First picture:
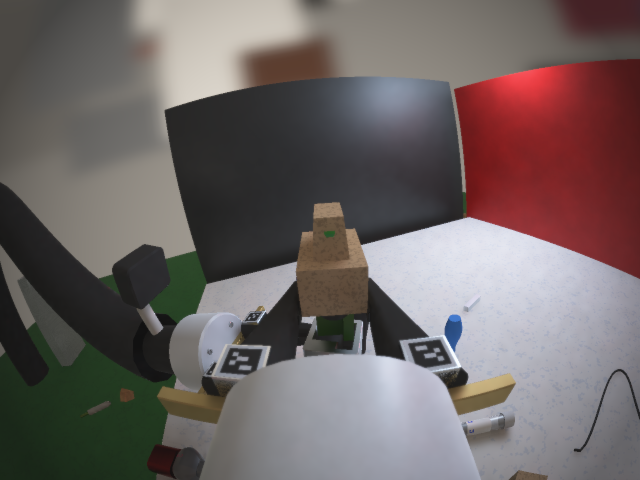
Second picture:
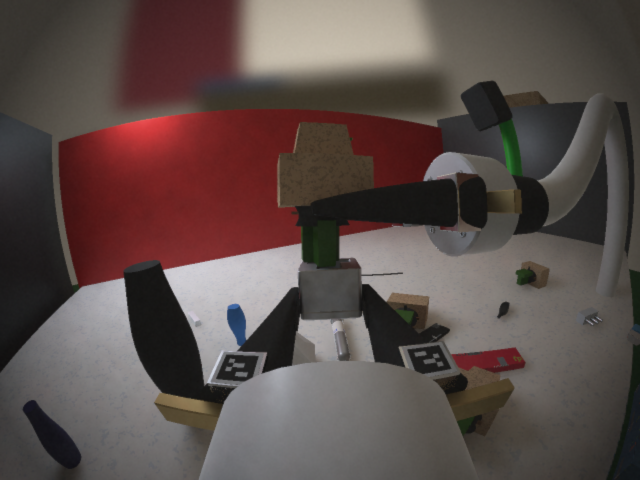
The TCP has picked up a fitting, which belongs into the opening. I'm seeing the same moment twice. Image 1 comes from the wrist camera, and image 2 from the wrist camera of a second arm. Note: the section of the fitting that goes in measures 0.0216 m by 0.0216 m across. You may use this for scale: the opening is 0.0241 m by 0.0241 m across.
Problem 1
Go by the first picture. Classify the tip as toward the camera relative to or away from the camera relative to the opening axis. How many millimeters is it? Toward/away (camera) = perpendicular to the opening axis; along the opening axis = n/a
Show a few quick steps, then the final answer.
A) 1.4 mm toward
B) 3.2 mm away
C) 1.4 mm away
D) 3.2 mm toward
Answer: The first picture: tip at (335,330), opening at (334,334)
The second picture: tip at (323,263), opening at (329,263)
Let g be the gap along the axis, d the offset away from the first picture's camera, and s the offset to the right in the first picture
s ≈ 0.6 mm
In the first picture it looks 2.5 mm out along the axis: 0.75 g + 0.66 d = 2.5
In the second picture it looks -3.3 mm across the axis (right is positive): -0.98 d - 0.2 s = -3.3
Solving: g = 0.5 mm, d = 3.2 mm
=> B

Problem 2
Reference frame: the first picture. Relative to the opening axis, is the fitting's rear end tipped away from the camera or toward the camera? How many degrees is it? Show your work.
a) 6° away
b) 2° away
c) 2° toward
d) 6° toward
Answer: Tip at (335,330)
50 mm back along its center line: (330,259)
If it were straight, that would be at (331,258)
The difference has a component of 1.5 px toward the camera
At about 0.79 px/mm, that's 1.5 / 0.79 = 1.9 mm
Its rear end leans asin(1.9 / 50) = 2° that way, so its tip points away from the camera
=> c

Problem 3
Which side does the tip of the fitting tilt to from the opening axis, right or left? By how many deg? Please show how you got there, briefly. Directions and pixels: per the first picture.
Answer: Tip at (335,330)
50 mm back along its center line: (330,259)
If it were straight, that would be at (331,258)
The difference has a component of 1.0 px left
At about 1.88 px/mm, that's 1.0 / 1.88 = 0.5 mm
Its rear end leans asin(0.5 / 50) = 1° that way, so its tip points right
=> 1° right

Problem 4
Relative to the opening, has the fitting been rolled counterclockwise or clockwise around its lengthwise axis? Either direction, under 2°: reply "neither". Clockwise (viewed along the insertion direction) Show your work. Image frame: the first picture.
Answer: Across its tip, its midline runs from (318,331) to (351,329)
Matched to the opening, that would run from (319,328) to (351,331)
So it's rolled about 13° counterclockwise
=> Counterclockwise
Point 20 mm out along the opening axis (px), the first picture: (333,308)
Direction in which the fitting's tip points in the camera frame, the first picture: [0.08, 0.90, 0.42]
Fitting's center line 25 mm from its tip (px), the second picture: (322,218)
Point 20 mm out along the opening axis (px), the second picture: (327,228)
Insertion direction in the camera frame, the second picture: [0.05, 0.99, 0.14]
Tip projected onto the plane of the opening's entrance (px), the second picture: (323,263)
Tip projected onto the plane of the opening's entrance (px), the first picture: (335,330)

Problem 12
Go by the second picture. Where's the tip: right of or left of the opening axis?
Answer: Left

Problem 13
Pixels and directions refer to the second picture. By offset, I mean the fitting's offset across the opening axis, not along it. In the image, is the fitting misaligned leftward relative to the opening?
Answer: Yes
